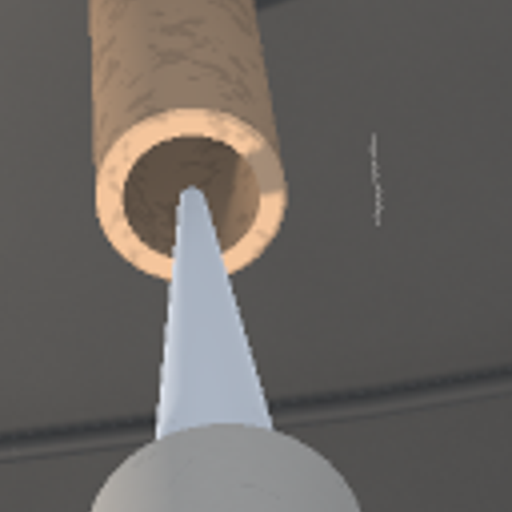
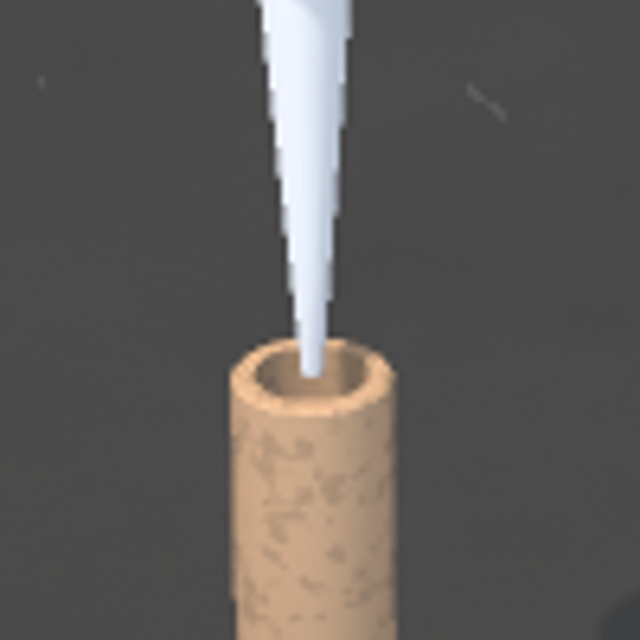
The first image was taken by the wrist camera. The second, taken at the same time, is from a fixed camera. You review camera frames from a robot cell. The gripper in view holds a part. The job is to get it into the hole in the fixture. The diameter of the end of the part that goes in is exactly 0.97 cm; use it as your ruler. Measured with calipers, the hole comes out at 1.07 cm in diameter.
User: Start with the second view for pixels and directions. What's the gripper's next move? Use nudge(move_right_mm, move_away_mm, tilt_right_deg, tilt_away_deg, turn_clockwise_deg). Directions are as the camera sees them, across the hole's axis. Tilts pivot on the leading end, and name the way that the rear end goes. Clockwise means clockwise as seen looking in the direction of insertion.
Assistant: nudge(-0.1, 0.0, 0, 0, 0)
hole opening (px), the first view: (191, 198)
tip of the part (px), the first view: (192, 199)
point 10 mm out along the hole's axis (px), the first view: (197, 257)
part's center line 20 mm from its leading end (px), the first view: (203, 324)
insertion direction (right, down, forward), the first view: [0.02, -0.31, 0.95]
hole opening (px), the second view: (311, 373)
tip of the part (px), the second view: (312, 371)
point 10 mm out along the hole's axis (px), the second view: (310, 275)
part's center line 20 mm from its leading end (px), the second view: (308, 173)
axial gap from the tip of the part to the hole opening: 0 mm
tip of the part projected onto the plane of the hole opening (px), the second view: (312, 373)
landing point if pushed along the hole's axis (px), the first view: (192, 198)
